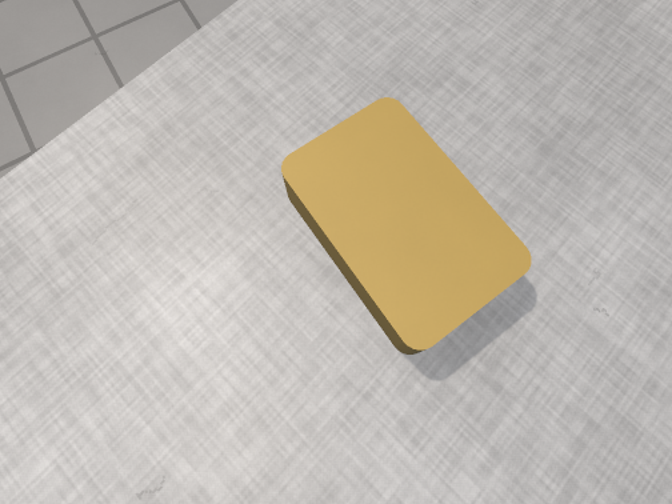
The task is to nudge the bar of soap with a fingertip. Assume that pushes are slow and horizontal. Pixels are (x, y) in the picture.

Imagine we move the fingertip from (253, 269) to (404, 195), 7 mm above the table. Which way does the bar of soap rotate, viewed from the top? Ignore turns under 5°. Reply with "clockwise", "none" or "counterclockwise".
clockwise
